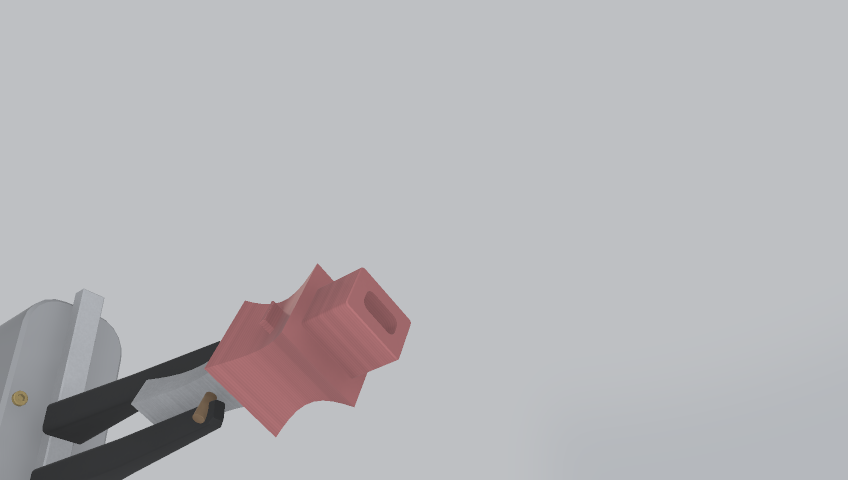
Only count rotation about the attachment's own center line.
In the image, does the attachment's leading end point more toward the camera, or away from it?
toward
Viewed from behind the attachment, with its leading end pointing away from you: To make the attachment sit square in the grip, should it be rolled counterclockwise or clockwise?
clockwise
